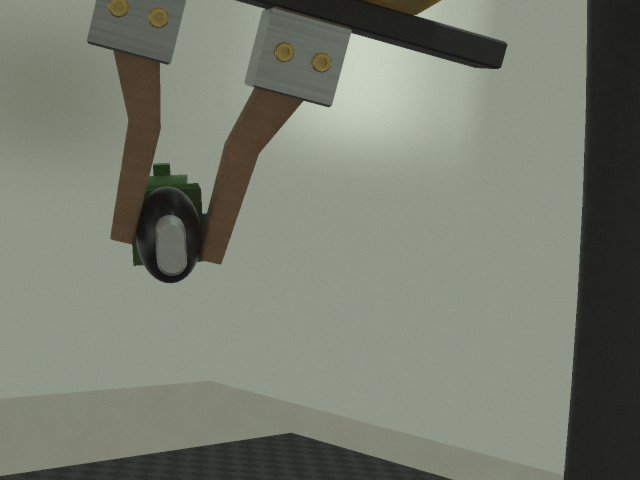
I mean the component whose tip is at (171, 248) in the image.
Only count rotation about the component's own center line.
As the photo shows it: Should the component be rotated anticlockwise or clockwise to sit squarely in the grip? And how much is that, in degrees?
17 deg clockwise
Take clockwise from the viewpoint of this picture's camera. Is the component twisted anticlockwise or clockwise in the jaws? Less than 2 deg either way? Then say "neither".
anticlockwise
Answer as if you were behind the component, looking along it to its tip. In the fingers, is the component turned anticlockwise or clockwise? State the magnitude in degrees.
17 deg clockwise
